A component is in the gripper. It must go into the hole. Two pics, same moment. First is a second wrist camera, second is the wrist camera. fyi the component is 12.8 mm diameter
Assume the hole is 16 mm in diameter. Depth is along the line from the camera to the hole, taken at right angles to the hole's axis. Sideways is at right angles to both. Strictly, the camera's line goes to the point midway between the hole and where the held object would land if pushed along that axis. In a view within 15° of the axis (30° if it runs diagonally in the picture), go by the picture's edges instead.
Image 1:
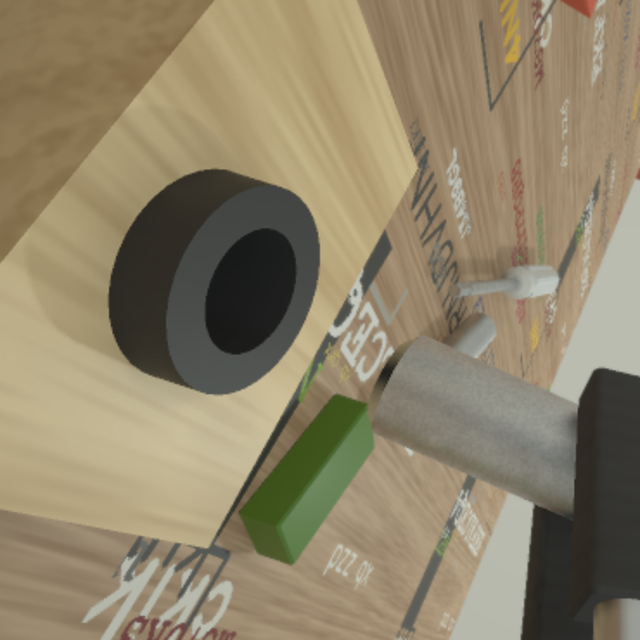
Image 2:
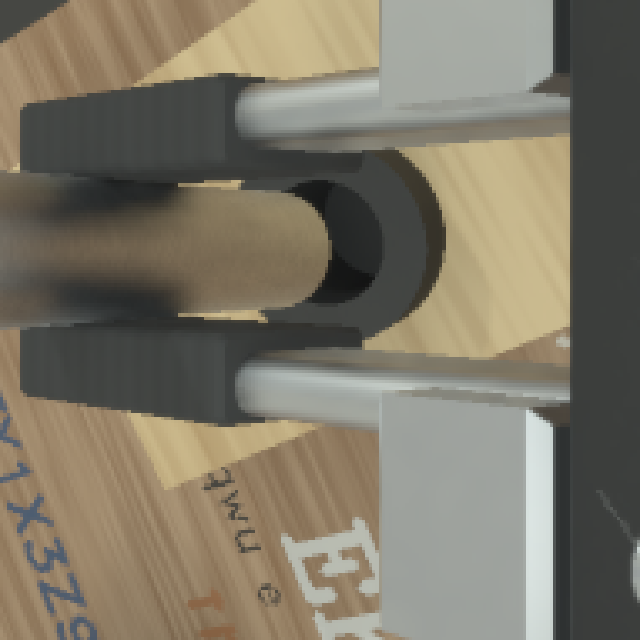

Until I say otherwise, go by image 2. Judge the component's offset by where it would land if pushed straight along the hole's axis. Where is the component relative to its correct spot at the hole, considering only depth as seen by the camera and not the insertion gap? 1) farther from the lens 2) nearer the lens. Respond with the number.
2
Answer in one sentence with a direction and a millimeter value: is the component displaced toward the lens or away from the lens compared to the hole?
It is displaced 4.8 mm toward the lens.
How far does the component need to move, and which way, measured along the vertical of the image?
1.0 mm toward the bottom
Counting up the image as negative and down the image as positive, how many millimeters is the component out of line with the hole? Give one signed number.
-1.0 mm
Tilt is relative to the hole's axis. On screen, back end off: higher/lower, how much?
Higher, 9.5°
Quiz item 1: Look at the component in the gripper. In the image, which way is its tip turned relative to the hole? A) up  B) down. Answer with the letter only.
B
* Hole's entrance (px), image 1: [254, 292]
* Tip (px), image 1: [389, 378]
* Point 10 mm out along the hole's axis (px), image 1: [330, 316]
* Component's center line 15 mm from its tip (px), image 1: [506, 430]
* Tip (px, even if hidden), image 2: [281, 249]
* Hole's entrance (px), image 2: [321, 243]
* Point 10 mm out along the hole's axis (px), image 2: [286, 257]
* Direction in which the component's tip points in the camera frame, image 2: [0.63, 0.00, 0.78]
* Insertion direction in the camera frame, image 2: [0.61, -0.17, 0.77]
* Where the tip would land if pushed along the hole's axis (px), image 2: [352, 222]
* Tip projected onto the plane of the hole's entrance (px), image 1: [235, 328]
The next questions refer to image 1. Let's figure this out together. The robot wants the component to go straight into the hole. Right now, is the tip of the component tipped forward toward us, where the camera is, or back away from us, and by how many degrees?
Forward toward us, 7.9 degrees.
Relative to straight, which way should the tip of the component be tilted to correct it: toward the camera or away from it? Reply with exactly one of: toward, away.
away
